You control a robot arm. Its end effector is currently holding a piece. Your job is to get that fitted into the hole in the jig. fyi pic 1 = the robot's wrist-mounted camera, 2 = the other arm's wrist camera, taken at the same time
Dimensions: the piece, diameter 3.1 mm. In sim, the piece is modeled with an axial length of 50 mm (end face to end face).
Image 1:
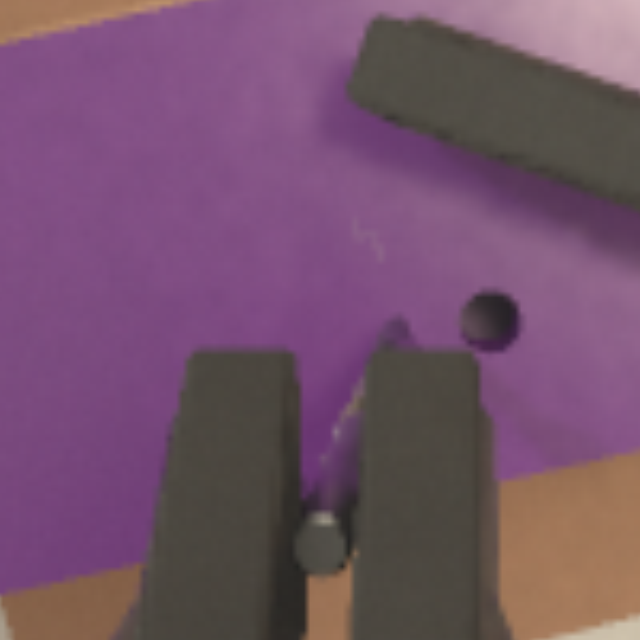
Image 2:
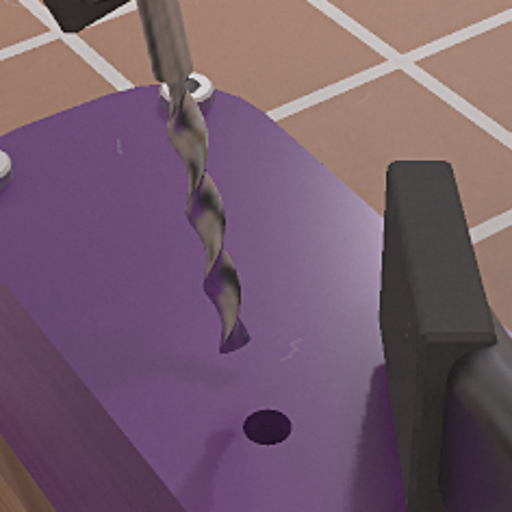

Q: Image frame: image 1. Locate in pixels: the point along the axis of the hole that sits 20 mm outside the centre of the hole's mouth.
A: (500, 343)

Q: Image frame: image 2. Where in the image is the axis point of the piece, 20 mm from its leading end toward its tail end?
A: (192, 154)

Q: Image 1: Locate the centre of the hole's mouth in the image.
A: (490, 322)

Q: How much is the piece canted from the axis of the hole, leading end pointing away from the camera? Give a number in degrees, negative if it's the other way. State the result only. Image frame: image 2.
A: -2

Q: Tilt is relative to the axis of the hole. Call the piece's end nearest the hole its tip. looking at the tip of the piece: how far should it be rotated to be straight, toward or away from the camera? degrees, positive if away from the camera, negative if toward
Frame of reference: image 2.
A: +2°

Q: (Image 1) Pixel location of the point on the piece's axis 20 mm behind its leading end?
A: (375, 407)

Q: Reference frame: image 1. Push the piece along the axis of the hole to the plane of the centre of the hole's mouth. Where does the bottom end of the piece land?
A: (402, 334)

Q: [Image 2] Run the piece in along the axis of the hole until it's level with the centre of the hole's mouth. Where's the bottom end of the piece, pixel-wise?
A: (235, 383)

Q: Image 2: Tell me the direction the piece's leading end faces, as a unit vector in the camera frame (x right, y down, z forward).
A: [0.16, 0.76, 0.63]

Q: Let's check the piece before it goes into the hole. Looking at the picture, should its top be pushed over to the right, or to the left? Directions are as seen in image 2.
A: Right

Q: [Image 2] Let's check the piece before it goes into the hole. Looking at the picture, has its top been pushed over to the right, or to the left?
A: Left

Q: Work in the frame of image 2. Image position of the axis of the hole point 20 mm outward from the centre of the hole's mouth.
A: (266, 246)

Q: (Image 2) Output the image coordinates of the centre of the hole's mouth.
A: (267, 427)

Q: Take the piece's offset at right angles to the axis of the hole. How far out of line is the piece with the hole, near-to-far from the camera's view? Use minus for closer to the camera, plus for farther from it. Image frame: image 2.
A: +5.2 mm

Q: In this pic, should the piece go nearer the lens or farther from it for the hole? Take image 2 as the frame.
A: Nearer

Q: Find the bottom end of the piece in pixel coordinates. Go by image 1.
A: (402, 339)

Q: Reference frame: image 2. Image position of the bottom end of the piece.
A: (234, 344)
